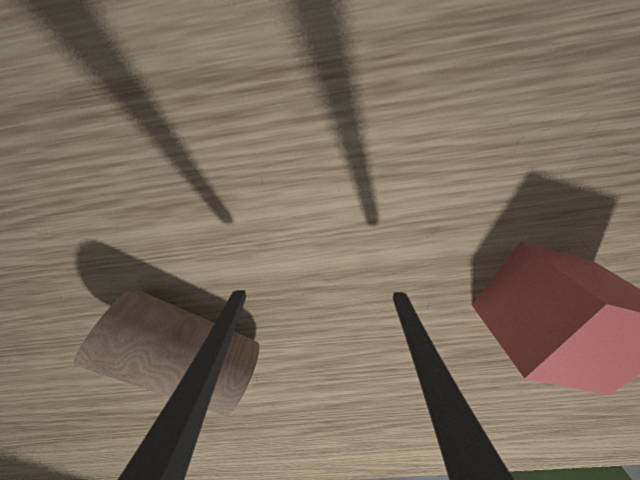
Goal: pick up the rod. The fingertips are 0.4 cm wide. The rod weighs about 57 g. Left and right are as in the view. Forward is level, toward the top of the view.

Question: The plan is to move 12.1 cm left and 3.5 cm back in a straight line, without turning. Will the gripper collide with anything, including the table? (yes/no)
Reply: yes
